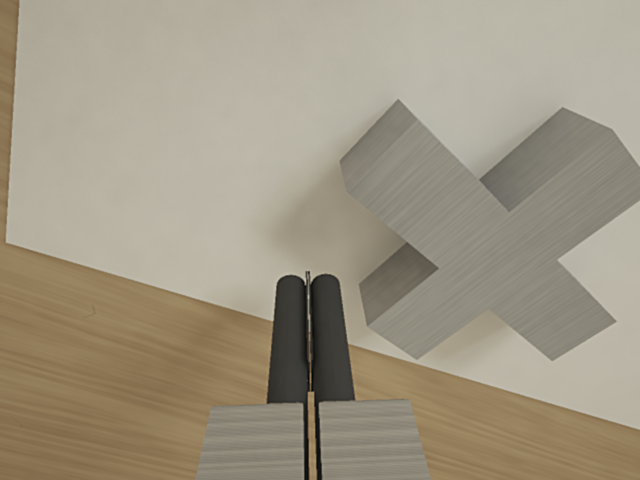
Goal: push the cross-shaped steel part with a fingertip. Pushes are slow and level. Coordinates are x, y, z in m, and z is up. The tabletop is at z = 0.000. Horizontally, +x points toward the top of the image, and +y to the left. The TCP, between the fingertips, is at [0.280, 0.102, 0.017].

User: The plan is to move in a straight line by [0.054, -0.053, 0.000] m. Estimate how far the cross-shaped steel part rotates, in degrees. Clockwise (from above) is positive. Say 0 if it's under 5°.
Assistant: 45

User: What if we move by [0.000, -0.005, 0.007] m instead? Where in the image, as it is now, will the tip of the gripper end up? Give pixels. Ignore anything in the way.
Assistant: [323, 299]

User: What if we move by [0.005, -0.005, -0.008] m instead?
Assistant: [321, 258]

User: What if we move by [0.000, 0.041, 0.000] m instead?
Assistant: [182, 289]

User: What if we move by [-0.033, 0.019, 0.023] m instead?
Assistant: [252, 412]
